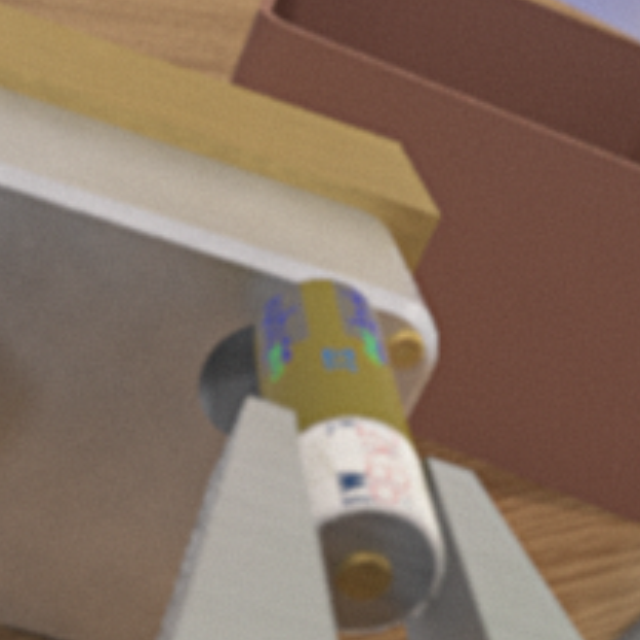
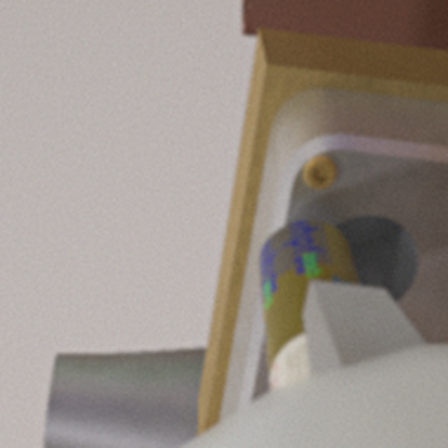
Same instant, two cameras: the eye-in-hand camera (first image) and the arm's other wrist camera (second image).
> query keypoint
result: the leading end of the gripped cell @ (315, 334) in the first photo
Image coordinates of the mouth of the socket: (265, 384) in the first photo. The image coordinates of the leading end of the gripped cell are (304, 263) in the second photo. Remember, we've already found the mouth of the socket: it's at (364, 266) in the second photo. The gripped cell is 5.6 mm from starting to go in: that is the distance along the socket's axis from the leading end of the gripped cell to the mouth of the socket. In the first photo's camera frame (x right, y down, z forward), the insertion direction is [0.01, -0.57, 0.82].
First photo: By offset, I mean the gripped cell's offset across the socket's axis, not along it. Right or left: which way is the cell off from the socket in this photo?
It's off to the right.
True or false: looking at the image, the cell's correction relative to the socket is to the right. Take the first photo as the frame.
False
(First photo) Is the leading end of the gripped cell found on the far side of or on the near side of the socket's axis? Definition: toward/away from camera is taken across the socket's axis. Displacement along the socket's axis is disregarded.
Near side
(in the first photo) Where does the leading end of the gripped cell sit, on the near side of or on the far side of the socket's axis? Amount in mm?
Near side, 7.3 mm
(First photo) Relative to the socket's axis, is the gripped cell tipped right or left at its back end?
Left
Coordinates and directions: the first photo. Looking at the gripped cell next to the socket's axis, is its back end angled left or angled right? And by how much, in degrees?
Left, 2.8°
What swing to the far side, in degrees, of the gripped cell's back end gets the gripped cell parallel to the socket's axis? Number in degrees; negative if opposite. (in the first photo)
1.1
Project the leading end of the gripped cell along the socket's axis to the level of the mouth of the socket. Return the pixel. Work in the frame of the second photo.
(301, 249)
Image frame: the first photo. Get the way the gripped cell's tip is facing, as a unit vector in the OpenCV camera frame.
[0.06, -0.56, 0.82]
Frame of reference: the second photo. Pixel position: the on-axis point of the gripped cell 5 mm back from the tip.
(307, 277)
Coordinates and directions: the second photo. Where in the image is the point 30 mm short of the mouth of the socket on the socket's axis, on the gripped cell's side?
(391, 350)
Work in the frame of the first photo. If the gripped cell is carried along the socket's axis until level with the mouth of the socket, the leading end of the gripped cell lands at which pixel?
(309, 314)
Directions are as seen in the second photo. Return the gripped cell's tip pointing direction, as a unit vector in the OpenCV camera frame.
[0.06, -0.56, 0.82]
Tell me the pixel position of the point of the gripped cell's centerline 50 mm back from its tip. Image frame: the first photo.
(363, 572)
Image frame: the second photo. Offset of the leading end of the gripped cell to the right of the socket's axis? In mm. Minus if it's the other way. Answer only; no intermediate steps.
-8.7
